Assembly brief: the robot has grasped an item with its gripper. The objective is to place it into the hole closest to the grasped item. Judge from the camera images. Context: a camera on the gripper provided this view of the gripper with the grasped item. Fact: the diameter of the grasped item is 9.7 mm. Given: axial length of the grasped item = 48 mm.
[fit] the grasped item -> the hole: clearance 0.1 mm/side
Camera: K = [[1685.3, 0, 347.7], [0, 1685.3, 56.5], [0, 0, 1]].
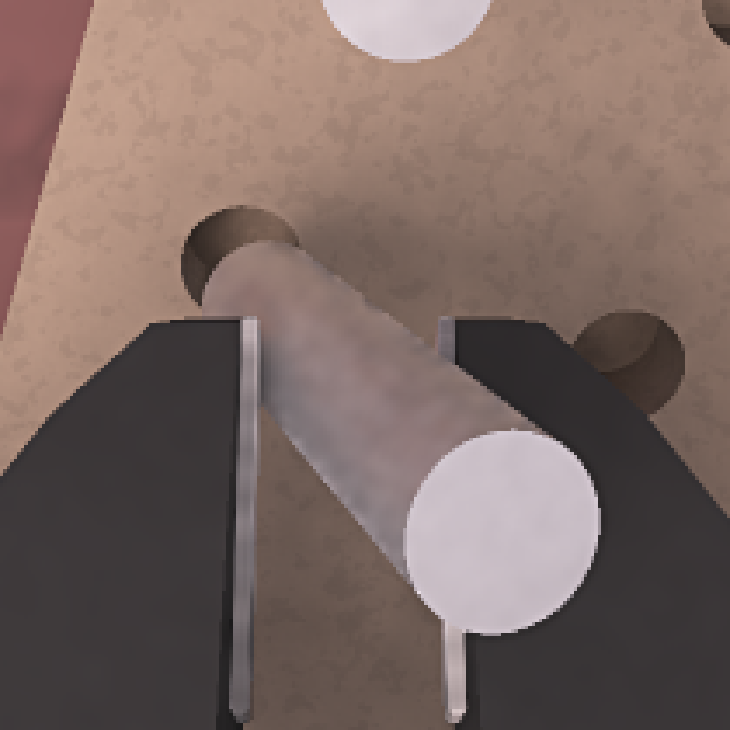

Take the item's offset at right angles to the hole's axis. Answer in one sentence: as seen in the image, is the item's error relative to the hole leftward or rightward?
Its error is rightward.
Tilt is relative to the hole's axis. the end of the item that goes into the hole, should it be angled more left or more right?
right
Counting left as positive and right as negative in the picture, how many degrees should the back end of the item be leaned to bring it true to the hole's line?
13°
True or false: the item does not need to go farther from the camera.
False
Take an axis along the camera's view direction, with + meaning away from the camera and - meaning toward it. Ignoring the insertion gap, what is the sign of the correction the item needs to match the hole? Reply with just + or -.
+
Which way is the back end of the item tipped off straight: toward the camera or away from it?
The back end is tipped toward the camera.
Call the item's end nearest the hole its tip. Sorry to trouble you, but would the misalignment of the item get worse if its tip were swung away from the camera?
Yes
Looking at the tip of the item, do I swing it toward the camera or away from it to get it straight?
Toward
